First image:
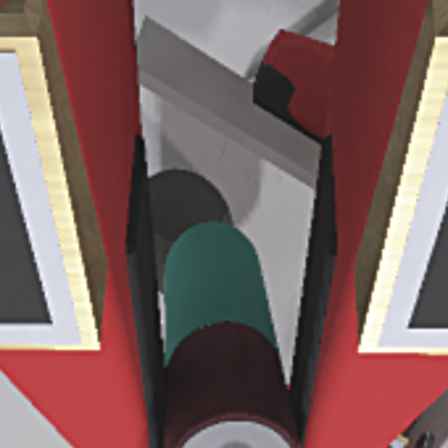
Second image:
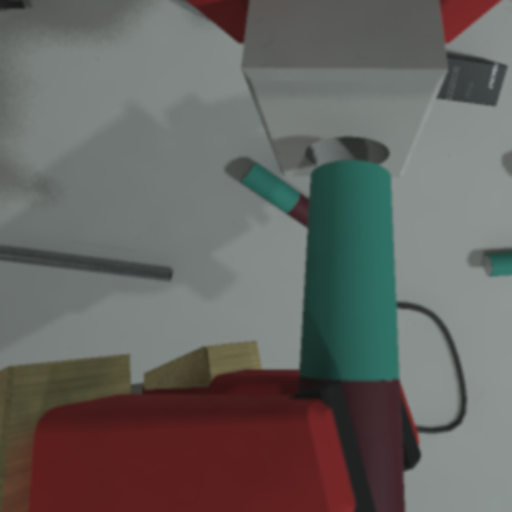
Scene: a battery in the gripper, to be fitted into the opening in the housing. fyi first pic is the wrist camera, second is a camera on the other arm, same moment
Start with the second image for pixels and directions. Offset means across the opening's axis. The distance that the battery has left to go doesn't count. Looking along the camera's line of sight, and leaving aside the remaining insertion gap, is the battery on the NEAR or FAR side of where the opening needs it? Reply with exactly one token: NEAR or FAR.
NEAR
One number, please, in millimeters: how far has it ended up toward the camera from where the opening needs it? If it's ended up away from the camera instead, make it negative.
+5.9 mm
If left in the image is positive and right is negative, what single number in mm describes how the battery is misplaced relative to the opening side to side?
-0.6 mm
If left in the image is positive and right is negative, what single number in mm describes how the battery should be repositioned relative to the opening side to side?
+0.6 mm
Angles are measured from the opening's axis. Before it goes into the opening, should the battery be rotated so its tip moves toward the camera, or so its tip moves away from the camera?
It should be rotated so its tip moves toward the camera.
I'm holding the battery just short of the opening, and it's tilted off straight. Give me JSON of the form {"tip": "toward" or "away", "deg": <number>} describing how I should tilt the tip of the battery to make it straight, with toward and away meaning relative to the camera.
{"tip": "toward", "deg": 3}
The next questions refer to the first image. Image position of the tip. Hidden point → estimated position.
[212, 276]
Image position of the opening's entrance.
[178, 237]
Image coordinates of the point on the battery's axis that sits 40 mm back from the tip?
[228, 425]
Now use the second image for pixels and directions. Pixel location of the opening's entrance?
[347, 155]
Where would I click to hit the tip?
[350, 175]
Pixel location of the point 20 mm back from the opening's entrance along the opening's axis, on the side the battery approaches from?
[347, 258]
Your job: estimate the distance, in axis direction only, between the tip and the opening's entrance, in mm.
6.5 mm
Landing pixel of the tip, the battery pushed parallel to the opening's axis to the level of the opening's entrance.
[350, 142]
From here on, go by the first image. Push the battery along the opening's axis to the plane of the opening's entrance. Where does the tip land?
[212, 259]
